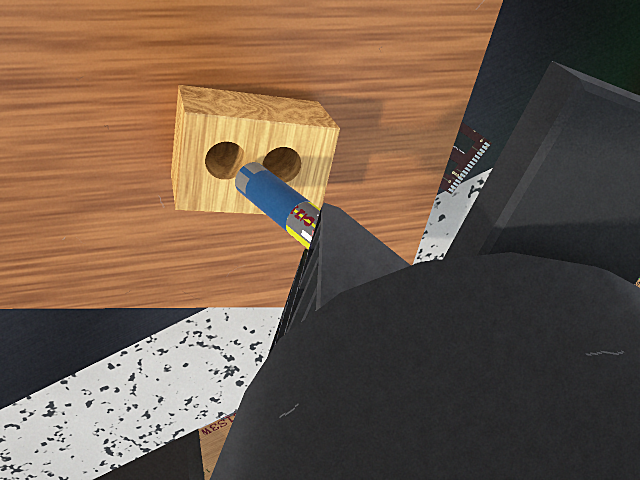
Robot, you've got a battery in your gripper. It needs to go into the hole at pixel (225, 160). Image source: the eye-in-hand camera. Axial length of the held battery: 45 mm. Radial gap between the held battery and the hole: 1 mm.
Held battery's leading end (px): [249, 177]
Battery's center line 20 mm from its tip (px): [288, 208]
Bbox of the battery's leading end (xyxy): [234, 162, 263, 192]
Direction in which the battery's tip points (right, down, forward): [-0.62, -0.50, 0.61]
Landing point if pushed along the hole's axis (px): [246, 171]

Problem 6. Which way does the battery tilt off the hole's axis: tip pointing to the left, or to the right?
Left

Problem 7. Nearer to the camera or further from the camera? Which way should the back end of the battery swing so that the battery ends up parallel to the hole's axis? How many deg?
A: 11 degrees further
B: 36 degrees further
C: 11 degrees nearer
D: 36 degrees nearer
C

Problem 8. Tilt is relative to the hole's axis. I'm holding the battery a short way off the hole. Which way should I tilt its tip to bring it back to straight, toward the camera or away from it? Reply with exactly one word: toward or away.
away

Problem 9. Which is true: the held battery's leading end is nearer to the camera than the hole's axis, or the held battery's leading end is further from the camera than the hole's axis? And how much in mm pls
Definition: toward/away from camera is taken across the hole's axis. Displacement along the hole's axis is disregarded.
6 mm further

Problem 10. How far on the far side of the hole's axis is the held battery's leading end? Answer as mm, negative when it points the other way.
6
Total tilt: 23 degrees
